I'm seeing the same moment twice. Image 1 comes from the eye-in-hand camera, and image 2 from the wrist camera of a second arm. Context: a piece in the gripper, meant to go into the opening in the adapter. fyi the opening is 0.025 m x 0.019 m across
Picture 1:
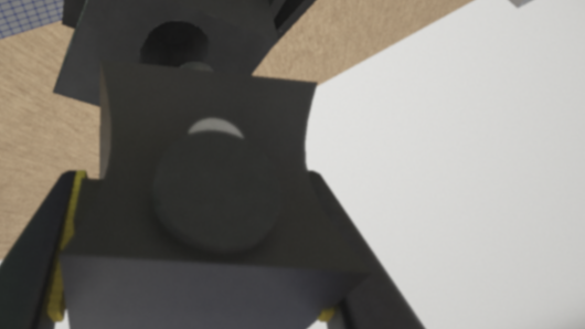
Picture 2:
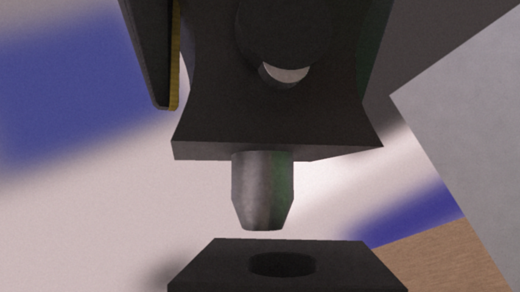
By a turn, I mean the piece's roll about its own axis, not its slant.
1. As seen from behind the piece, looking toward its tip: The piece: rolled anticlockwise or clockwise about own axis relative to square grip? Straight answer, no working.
Clockwise
